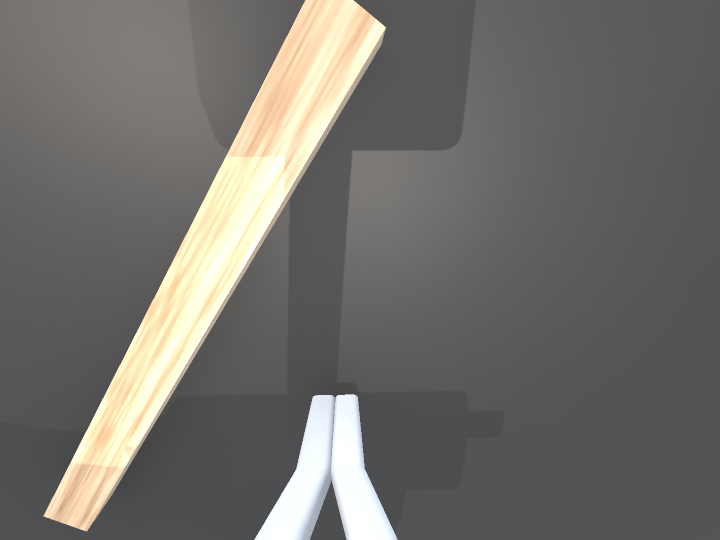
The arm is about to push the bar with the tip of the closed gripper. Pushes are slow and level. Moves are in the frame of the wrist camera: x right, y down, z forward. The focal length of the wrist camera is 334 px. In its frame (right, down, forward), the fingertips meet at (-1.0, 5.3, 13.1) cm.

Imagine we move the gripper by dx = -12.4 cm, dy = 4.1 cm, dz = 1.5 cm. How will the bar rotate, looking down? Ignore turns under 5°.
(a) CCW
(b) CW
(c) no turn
b

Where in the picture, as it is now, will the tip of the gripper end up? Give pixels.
(54, 484)

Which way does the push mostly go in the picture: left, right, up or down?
left

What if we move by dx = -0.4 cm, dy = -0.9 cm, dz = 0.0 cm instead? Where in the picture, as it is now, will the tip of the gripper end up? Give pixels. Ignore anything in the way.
(325, 381)
